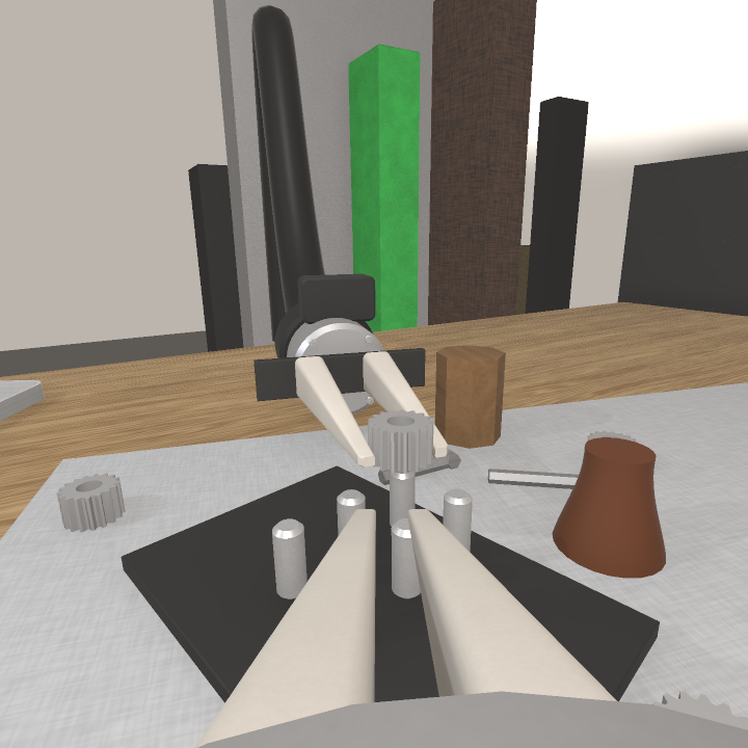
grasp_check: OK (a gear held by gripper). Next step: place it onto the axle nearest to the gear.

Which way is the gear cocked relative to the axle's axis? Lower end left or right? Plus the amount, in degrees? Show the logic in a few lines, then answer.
Lower end at (400, 458)
10 mm back along its center line: (400, 435)
If it were straight, that would be at (400, 435)
The difference has a component of 0.0 px left
At about 2.59 px/mm, that's 0.0 / 2.59 = 0.0 mm
Its rear end leans asin(0.0 / 10) = 0° that way
Final answer: 0 degrees

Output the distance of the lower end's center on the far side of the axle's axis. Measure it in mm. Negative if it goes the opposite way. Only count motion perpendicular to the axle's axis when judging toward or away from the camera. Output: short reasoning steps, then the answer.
Lower end at (400, 458), axle at (402, 469)
Gap along the axis ≈ 6.8 mm
Pushed straight on, it lands at (400, 474)
Its miss has a component of 4.9 px towards the camera
Scale that way ≈ 1.15 px/mm
Offset = 4.9 / 1.15 = 4.3 mm
Final answer: -4.3

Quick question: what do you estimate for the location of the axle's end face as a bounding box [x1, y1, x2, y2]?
[393, 465, 411, 473]

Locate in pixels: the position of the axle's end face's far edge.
(402, 465)

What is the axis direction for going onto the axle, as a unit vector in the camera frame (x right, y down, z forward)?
[0.01, 0.96, 0.28]

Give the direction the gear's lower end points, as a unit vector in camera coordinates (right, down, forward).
[0.01, 0.96, 0.28]
